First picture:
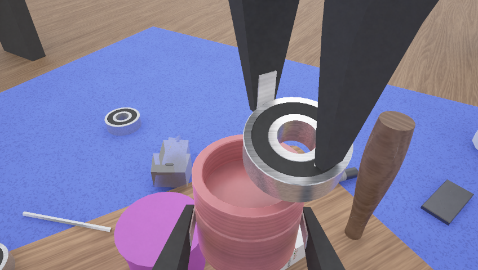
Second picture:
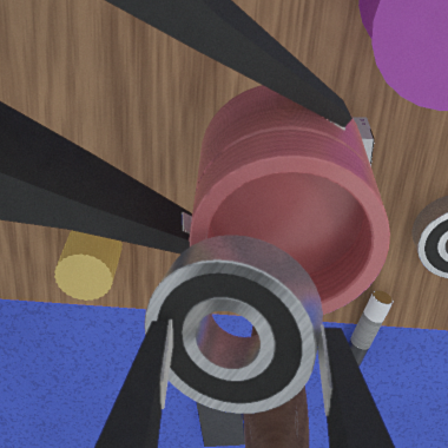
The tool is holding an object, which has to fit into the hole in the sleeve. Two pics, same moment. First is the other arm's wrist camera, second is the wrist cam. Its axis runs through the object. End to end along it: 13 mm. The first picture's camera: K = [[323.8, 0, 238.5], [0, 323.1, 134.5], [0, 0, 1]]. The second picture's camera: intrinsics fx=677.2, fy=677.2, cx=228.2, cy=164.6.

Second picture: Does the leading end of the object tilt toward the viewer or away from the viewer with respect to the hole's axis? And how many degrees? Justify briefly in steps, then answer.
Leading end at (240, 309)
10 mm back along its center line: (230, 333)
If it were straight, that would be at (240, 340)
The difference has a component of 5.7 px toward the viewer
At about 3.42 px/mm, that's 5.7 / 3.42 = 1.7 mm
Its rear end leans asin(1.7 / 10) = 10° that way, so its leading end points away from the viewer
Answer: Away, 10 degrees
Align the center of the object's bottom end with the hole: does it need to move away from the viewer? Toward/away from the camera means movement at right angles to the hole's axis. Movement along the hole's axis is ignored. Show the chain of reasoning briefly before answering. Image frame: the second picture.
The second picture: leading end at (240, 309), hole at (289, 244)
The first picture: leading end at (292, 156), hole at (250, 169)
Let g be the gap along the axis, d the offset away from the second picture's camera, and s the offset to the right in the second picture
s ≈ -12.0 mm
In the second picture it looks 14.2 mm out along the axis: 0.58 g + 0.81 d + 0.05 s = 14.2
In the first picture it looks 16.0 mm across the axis (right is positive): 0.76 d - 0.65 s = 16.0
Solving: g = 10.4 mm, d = 10.8 mm
Answer: No
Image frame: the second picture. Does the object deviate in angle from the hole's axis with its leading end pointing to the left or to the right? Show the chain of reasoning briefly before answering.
Leading end at (240, 309)
10 mm back along its center line: (230, 333)
If it were straight, that would be at (240, 340)
The difference has a component of 9.1 px to the left
At about 4.52 px/mm, that's 9.1 / 4.52 = 2.0 mm
Its rear end leans asin(2.0 / 10) = 12° that way, so its leading end points to the right
Answer: Right
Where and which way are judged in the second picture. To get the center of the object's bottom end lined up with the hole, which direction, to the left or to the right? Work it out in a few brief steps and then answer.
Leading end at (240, 309), hole at (289, 244)
Gap along the axis ≈ 10.4 mm
Pushed straight in, it lands at (240, 281)
Its miss has a component of 49.3 px to the left
Scale that way ≈ 4.11 px/mm
Offset = 49.3 / 4.11 = 12.0 mm
Answer: Right
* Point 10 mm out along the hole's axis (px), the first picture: (251, 151)
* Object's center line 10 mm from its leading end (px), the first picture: (296, 140)
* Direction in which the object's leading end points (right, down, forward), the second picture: [0.24, -0.33, 0.92]
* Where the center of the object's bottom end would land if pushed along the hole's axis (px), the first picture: (289, 175)
